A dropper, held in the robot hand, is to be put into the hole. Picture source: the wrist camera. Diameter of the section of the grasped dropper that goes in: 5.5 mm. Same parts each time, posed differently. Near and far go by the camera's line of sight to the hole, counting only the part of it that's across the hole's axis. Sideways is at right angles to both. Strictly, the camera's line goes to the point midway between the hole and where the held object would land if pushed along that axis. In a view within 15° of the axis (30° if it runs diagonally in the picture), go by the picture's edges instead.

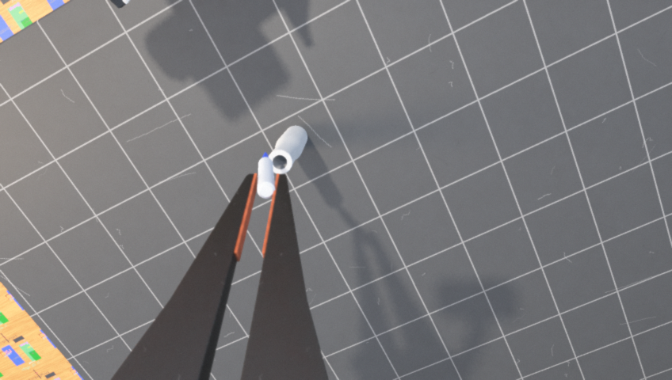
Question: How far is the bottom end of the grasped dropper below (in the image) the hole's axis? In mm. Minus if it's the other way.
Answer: -6.7

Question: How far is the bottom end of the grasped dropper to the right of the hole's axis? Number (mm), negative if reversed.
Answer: -6.4
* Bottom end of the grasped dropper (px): [265, 153]
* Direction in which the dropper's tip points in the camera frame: [-0.18, -0.32, 0.93]

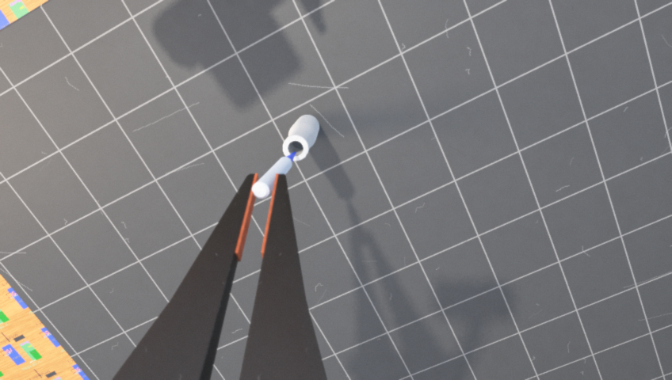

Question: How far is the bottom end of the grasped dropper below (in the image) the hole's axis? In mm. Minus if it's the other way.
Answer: 2.3

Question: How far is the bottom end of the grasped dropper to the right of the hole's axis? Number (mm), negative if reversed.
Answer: -0.2
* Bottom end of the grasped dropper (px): [295, 152]
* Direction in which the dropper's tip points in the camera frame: [0.11, -0.33, 0.94]

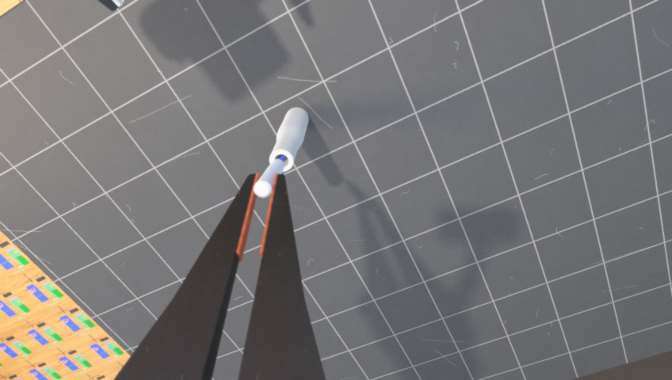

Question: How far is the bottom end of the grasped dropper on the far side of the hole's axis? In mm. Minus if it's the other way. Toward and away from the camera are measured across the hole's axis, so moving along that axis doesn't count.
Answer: -8.0

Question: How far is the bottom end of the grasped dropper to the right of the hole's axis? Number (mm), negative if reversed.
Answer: 0.4
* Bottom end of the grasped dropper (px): [283, 156]
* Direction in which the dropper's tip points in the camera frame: [0.00, -0.29, 0.96]
